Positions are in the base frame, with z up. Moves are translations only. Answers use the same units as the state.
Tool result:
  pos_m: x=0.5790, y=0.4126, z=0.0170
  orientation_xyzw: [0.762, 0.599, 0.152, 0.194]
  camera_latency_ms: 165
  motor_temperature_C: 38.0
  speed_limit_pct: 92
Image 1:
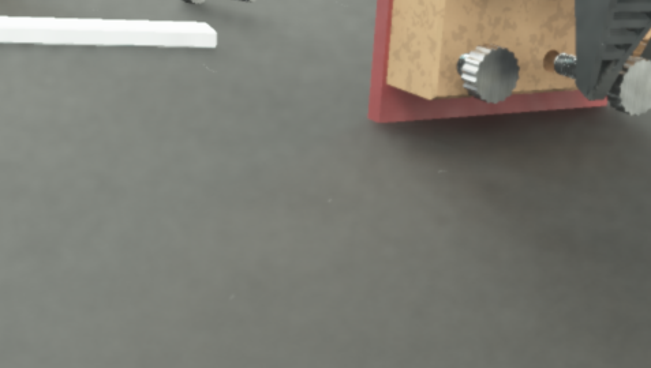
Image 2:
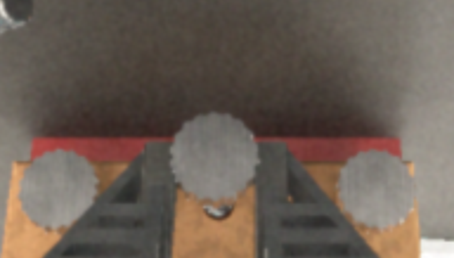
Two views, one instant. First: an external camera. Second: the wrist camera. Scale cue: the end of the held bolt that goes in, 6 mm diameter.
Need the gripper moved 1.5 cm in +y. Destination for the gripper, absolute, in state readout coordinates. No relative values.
x=0.5790, y=0.4276, z=0.0170
